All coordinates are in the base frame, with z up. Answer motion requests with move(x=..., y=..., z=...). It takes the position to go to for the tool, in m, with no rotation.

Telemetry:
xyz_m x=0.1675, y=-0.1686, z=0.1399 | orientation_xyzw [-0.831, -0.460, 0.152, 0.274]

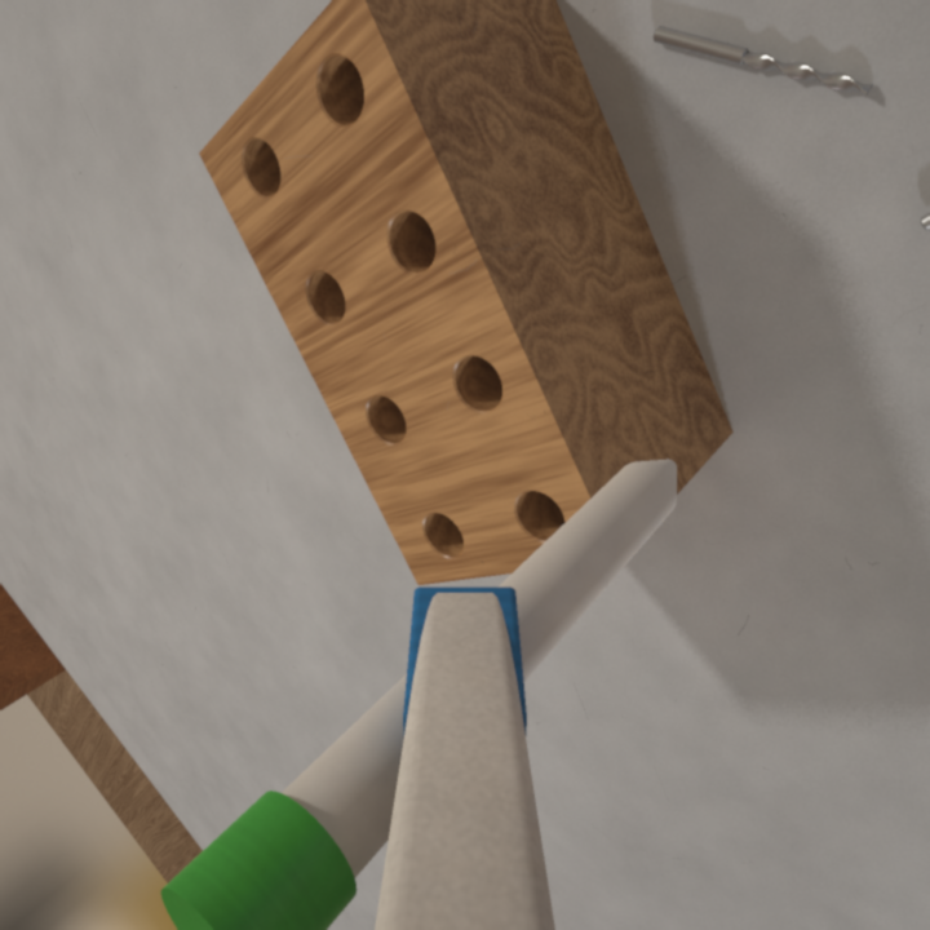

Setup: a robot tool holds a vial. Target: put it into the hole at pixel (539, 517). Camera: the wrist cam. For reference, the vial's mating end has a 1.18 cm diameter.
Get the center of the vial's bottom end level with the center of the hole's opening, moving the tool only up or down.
move(x=0.1675, y=-0.1686, z=0.1373)
